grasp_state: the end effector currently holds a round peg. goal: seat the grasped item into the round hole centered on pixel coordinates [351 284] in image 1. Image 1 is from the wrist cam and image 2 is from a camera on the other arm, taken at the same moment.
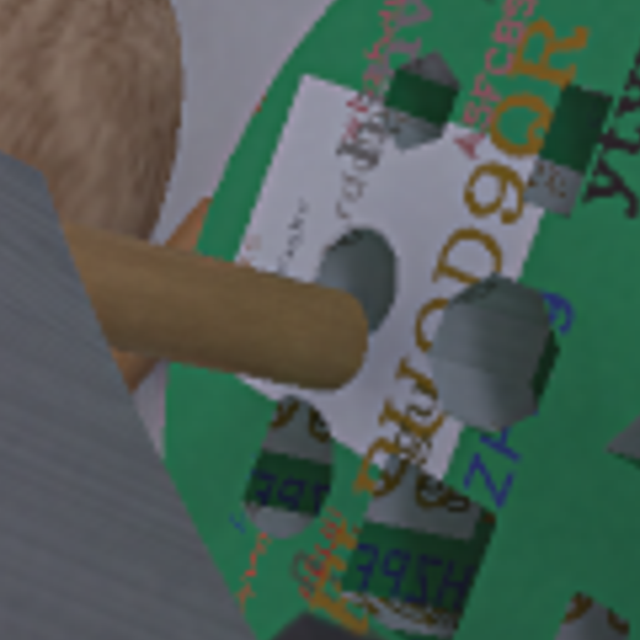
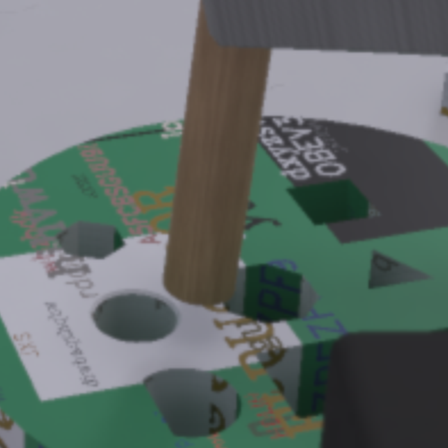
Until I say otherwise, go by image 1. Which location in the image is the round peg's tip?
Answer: x=328, y=340
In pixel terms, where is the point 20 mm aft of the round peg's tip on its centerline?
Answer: x=203, y=311
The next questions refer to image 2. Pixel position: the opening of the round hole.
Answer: x=135, y=315
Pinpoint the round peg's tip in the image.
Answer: x=198, y=285
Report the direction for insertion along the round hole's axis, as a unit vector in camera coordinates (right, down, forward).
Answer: [0.00, 0.90, 0.43]
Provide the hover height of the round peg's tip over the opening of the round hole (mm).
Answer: 8.5
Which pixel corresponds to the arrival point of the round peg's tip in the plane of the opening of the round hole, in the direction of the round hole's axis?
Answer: x=196, y=327
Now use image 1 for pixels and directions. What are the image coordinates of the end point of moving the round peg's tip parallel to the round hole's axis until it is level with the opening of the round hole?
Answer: x=380, y=354
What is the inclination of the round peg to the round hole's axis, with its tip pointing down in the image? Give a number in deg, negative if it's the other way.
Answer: -1.4
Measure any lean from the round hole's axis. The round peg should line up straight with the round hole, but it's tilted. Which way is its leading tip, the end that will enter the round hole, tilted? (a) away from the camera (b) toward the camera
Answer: a
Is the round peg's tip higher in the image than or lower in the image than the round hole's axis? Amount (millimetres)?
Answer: 7.2 mm lower
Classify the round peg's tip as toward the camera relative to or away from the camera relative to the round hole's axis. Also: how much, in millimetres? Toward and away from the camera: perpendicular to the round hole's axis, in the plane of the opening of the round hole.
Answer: 7.8 mm toward
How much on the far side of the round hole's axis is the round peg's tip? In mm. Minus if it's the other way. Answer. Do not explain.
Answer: -7.8
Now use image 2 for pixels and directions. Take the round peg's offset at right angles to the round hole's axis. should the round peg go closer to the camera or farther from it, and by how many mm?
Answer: farther from the camera, 2.2 mm
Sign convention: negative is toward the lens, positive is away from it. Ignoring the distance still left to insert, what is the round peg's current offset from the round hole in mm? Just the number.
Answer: -2.2
